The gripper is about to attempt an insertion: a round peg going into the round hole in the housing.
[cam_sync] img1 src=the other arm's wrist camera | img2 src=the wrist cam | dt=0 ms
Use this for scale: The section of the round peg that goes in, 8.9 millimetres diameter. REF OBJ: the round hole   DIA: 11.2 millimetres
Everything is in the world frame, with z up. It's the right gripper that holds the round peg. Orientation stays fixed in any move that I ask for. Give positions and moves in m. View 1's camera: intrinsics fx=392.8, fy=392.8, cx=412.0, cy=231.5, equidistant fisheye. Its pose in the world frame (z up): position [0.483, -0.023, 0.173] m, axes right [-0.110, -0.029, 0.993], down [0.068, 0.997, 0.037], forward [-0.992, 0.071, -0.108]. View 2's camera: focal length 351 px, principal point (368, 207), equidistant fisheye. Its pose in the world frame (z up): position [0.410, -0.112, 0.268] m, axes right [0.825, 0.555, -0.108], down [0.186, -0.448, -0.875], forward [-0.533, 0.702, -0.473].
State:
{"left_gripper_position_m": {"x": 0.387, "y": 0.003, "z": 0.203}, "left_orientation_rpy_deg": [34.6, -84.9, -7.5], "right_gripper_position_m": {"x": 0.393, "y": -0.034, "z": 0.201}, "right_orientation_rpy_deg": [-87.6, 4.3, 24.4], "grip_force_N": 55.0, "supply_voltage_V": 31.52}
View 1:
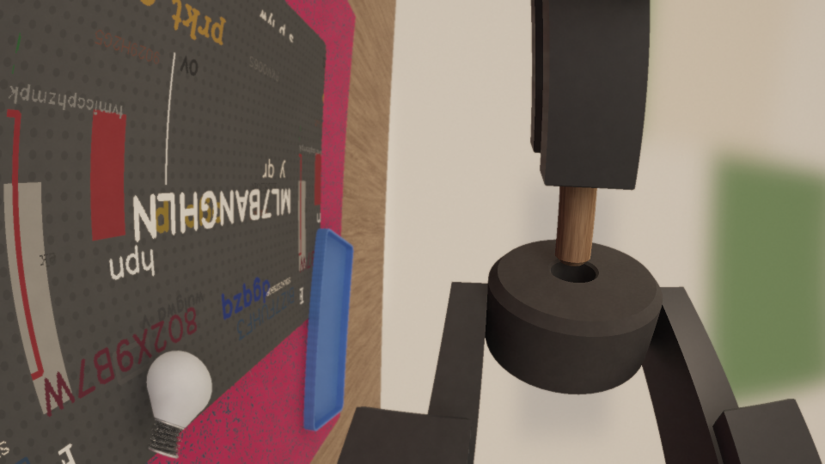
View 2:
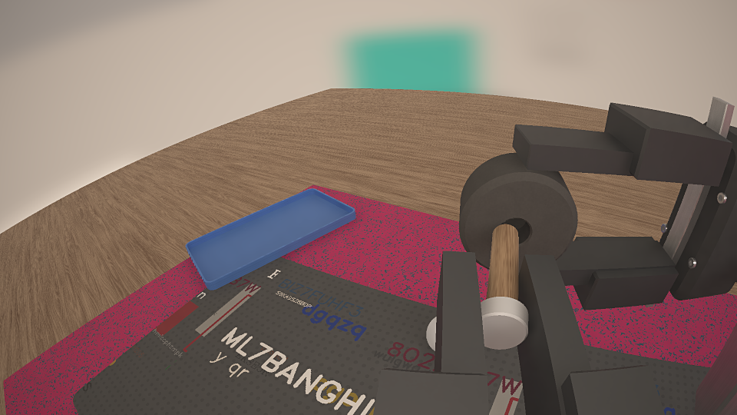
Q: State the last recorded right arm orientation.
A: [-87.6, 4.3, 24.4]
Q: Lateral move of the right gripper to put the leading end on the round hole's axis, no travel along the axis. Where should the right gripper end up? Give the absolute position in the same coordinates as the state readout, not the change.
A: {"x": 0.396, "y": -0.033, "z": 0.201}
